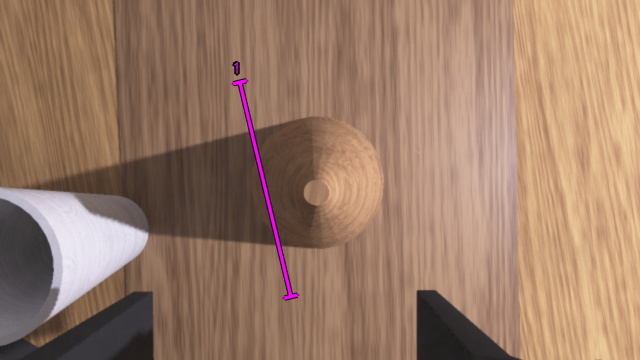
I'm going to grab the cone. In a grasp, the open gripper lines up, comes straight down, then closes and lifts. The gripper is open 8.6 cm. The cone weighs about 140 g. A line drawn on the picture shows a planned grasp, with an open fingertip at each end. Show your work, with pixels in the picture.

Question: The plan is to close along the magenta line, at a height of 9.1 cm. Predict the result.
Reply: Open fingertips: (239, 82) and (290, 296)
Way in: clear.
The fingers overlap it by 1.4 cm from their tips.
They meet a corner or a slope.
That's too steep for friction to hold.
Answer: It slips out as the fingers close.
